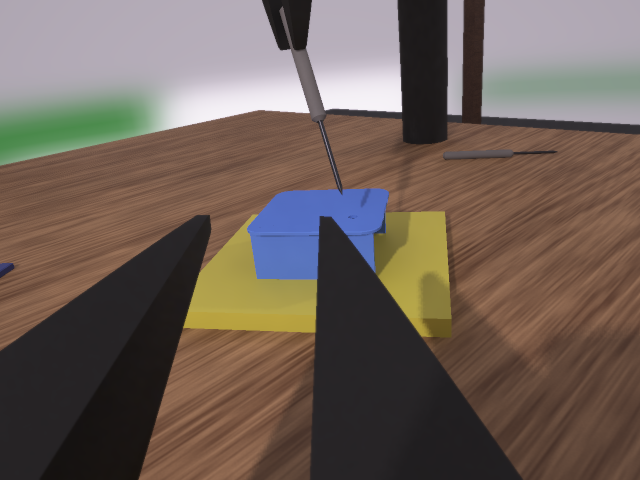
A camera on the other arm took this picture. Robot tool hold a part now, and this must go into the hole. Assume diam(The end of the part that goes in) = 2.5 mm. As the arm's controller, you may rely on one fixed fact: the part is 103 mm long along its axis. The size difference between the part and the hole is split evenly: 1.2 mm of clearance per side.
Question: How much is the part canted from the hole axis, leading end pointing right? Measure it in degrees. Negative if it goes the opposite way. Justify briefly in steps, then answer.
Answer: Leading end at [342, 195]
50 mm back along its center line: [314, 101]
If it were straight, that would be at [334, 89]
The difference has a component of 22.4 px left
At about 2.1 px/mm, that's 22.4 / 2.1 = 10.7 mm
Its back end leans asin(10.7 / 50) = 12° that way, so its leading end points right
Answer: +12

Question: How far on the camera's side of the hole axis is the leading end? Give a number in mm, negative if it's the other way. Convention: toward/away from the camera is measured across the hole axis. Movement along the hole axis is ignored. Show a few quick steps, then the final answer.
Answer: Leading end at [342, 195], hole at [352, 216]
Gap along the axis ≈ 15.3 mm
Pushed straight in, it lands at [344, 224]
Its miss has a component of 6.9 px closer to the camera
Scale that way ≈ 0.69 px/mm
Offset = 6.9 / 0.69 = 10.0 mm
Answer: +10.0

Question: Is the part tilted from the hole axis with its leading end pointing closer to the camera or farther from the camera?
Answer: Closer
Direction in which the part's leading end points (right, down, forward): [0.28, 0.95, -0.12]
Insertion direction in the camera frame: [0.09, 0.92, 0.38]
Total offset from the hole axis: 11.0 mm
